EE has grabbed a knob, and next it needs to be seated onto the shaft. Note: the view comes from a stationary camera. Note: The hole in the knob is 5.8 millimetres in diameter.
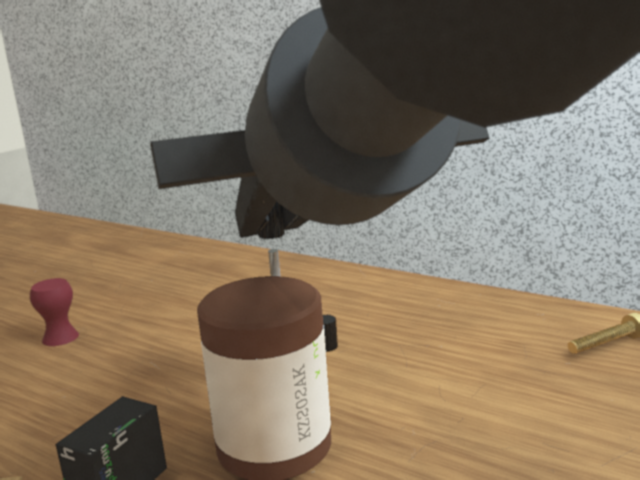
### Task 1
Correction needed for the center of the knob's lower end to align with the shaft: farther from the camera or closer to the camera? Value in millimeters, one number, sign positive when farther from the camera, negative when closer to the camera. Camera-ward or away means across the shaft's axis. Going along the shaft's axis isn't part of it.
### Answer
-0.1
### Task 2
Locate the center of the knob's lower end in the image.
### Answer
(271, 235)
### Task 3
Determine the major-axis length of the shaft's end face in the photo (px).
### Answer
10
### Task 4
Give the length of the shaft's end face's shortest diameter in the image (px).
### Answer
3
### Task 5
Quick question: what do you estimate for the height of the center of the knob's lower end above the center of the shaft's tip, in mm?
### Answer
9.0
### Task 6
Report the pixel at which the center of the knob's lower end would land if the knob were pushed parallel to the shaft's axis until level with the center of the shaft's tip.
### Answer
(273, 250)
